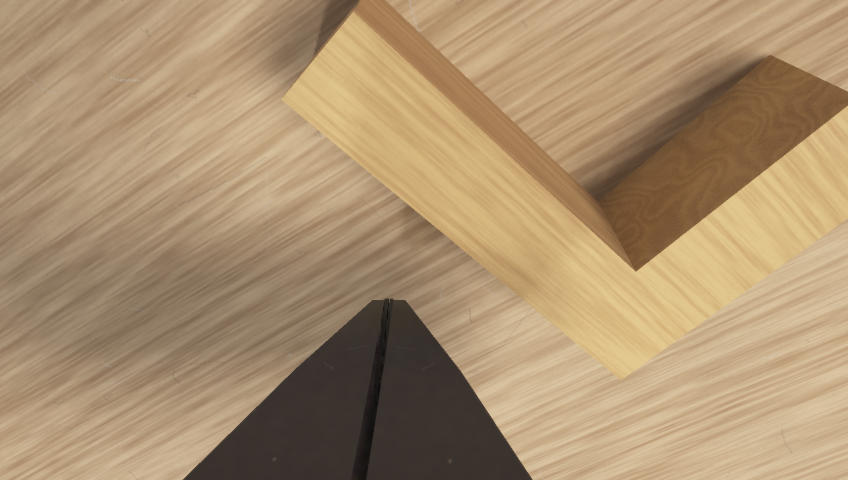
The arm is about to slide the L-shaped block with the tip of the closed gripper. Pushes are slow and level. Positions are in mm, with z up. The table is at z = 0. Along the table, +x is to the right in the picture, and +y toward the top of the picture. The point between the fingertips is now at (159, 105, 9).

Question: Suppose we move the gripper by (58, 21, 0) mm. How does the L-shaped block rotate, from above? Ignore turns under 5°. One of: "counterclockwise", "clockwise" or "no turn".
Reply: counterclockwise

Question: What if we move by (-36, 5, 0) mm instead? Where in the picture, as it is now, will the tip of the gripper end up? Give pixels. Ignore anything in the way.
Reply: (236, 291)
